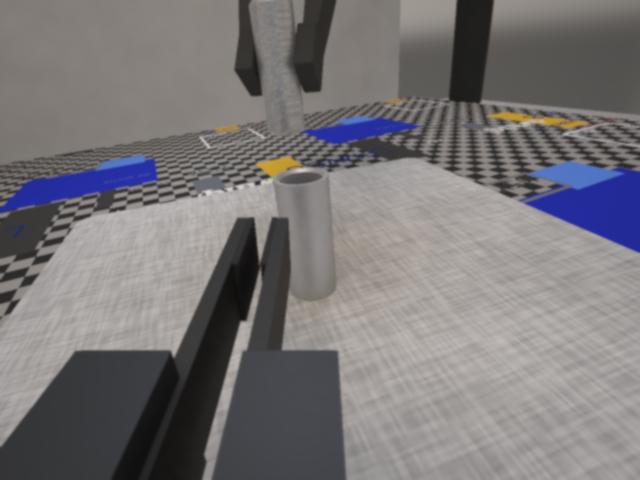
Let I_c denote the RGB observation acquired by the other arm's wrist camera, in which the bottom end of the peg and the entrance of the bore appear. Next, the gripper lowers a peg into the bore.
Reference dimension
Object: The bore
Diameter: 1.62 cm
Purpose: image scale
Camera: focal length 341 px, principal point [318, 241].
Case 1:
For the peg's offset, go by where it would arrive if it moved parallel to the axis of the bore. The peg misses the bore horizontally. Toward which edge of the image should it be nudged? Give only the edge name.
right
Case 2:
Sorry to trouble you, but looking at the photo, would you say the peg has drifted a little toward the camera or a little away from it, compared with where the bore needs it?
away
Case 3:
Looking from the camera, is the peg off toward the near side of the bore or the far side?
Far side
